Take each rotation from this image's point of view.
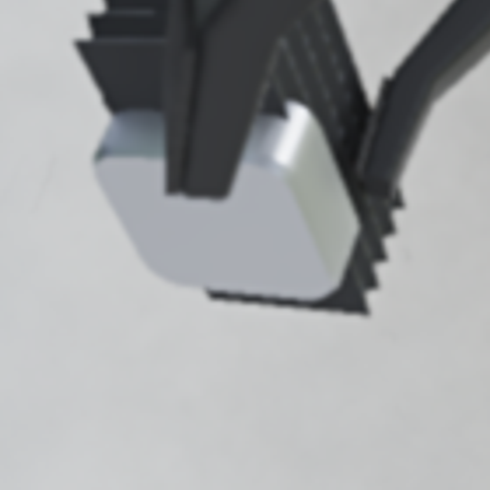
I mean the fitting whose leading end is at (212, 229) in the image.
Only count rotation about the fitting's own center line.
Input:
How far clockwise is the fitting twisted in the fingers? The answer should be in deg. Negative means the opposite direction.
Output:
-20
